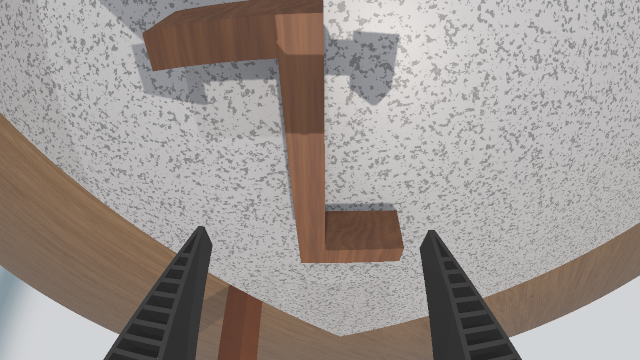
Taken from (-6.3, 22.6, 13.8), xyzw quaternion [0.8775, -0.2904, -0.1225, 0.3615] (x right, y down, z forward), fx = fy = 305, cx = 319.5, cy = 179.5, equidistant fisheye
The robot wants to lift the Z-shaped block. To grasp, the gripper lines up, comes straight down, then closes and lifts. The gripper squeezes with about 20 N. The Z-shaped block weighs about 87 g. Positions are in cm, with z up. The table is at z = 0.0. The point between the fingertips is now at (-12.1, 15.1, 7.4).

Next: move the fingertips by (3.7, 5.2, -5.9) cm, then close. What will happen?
A finger hits the Z-shaped block on the way in.

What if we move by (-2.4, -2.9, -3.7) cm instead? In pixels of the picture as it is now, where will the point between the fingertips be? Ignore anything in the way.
(314, 221)

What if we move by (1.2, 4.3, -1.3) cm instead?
(264, 128)
